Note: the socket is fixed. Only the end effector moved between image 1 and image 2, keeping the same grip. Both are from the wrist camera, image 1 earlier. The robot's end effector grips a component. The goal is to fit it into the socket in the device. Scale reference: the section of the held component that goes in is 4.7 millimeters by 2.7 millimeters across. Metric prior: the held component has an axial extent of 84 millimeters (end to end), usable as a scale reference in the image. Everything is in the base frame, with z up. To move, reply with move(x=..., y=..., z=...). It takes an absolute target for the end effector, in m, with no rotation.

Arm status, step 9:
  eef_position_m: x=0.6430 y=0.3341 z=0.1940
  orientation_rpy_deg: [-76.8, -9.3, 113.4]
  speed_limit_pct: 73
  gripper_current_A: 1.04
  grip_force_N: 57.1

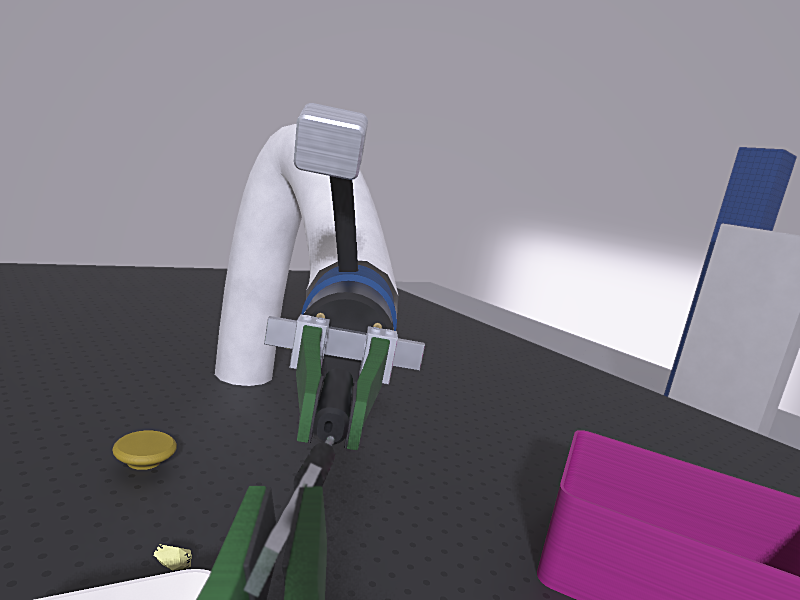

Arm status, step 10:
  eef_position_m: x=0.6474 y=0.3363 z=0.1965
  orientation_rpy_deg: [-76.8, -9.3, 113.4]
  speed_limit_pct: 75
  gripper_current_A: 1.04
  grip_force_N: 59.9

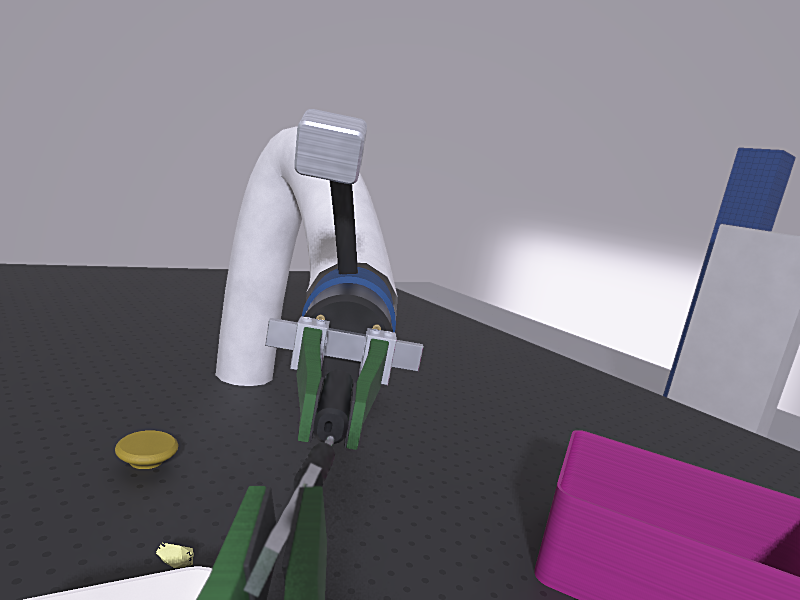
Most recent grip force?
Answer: 59.9 N

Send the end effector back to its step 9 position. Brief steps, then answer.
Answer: Now at x=0.6474 y=0.3363 z=0.1965
Move by x=-0.0044 y=-0.0022 z=-0.0025
x: 0.6474 - 0.0044 = 0.6430
y: 0.3363 - 0.0022 = 0.3341
z: 0.1965 - 0.0025 = 0.1940
Answer: move(x=0.6430, y=0.3341, z=0.1940)

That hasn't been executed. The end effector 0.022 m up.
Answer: move(x=0.6474, y=0.3363, z=0.2185)
